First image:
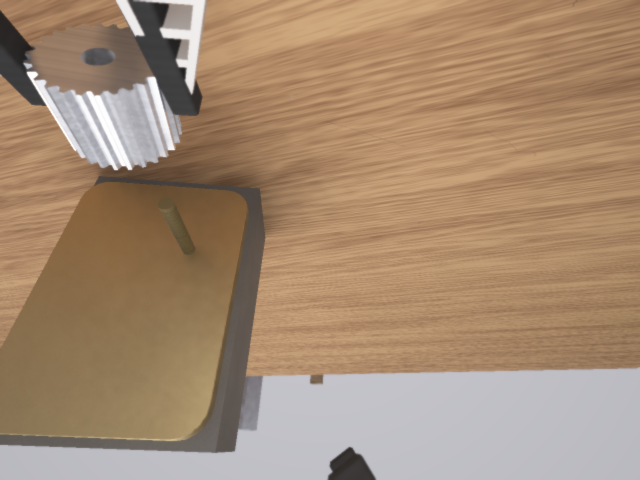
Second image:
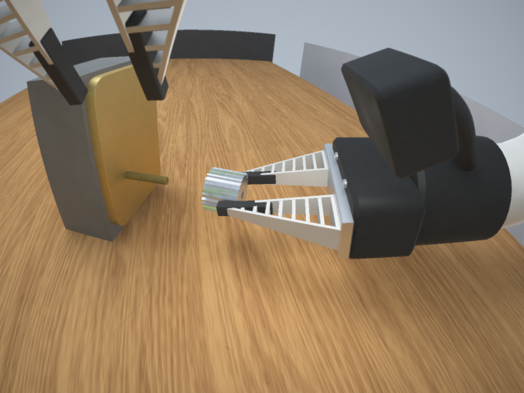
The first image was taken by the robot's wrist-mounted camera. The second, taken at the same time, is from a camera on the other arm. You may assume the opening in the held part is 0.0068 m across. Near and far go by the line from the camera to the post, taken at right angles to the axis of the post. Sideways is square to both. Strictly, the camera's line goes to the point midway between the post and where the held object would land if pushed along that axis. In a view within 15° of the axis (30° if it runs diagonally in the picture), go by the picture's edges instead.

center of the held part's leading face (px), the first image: (129,132)
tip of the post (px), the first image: (165,203)
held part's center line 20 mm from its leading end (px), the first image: (100,62)
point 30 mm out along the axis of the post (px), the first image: (131,134)
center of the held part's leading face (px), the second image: (209,188)
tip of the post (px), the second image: (167,180)
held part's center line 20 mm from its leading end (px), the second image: (240,194)
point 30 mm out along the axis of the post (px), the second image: (211,187)
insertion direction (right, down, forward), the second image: [-0.99, -0.15, 0.04]
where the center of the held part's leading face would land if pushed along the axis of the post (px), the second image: (168,182)
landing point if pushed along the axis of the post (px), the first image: (162,198)
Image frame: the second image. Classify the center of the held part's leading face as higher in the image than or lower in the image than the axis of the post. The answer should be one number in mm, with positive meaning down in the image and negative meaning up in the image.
0.7
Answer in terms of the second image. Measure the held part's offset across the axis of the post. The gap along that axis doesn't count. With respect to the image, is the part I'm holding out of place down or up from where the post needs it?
down
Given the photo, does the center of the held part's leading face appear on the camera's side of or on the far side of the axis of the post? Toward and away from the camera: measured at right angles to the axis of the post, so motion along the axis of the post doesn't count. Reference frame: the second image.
far side
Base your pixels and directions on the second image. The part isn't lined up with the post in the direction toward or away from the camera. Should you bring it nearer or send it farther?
Nearer
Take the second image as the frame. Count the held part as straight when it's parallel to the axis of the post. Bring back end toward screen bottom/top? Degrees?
Toward screen top, 2°
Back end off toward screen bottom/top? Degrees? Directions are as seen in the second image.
Toward screen bottom, 2°
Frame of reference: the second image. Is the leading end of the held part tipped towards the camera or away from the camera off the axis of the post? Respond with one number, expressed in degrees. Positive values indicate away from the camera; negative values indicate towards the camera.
4
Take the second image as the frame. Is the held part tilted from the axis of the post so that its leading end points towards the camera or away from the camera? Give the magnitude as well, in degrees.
away, 4°
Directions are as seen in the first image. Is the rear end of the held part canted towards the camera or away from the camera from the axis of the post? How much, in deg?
towards, 3°
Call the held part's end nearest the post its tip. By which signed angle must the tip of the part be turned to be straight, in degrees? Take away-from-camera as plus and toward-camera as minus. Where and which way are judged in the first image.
-3°
